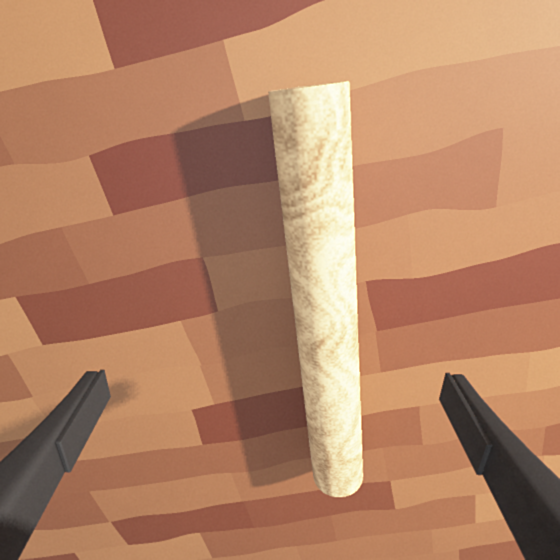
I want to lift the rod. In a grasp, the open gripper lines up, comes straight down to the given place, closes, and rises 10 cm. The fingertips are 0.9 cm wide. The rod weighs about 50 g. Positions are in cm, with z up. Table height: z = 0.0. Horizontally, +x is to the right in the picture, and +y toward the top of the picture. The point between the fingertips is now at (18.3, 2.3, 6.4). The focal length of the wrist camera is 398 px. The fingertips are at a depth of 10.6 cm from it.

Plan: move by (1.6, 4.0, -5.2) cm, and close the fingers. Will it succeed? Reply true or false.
true

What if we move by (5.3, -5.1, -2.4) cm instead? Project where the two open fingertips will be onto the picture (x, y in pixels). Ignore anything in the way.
(298, 444) and (533, 445)

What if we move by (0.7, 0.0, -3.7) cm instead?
(169, 310) and (423, 313)

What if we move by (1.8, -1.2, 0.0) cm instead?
(181, 415) and (498, 417)

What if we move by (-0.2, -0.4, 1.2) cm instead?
(83, 427) and (447, 430)
